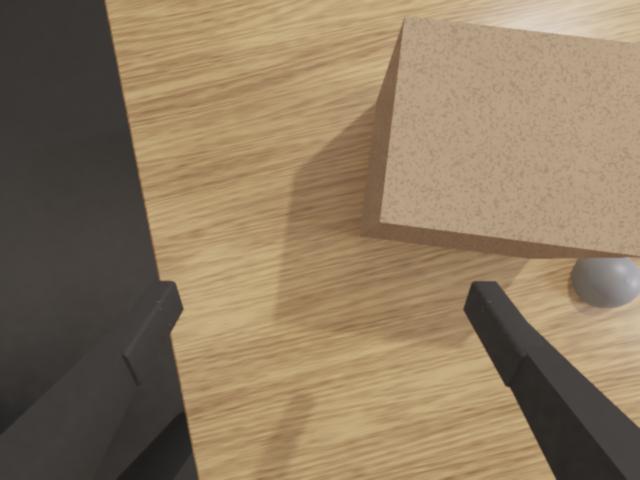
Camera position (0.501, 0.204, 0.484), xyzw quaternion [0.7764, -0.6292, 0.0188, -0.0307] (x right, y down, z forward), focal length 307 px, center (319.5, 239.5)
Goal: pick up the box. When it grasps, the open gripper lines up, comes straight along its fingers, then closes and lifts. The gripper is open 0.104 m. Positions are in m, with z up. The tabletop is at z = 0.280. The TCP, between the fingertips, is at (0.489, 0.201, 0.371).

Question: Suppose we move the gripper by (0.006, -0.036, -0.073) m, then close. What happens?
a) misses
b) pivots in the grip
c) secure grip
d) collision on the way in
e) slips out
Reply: a

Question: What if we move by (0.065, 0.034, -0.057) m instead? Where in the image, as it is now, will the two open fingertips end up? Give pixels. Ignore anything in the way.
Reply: (197, 158) and (380, 158)

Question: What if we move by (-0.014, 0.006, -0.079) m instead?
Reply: (224, 301) and (392, 301)

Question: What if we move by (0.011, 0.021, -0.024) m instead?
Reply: (165, 255) and (399, 255)

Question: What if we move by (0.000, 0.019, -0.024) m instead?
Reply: (164, 280) and (398, 280)

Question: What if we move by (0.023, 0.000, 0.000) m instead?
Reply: (195, 234) and (477, 234)

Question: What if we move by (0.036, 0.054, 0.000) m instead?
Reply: (65, 172) and (340, 171)

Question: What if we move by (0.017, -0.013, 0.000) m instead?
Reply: (225, 256) and (509, 256)

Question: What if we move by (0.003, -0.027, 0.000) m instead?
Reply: (254, 304) and (542, 304)
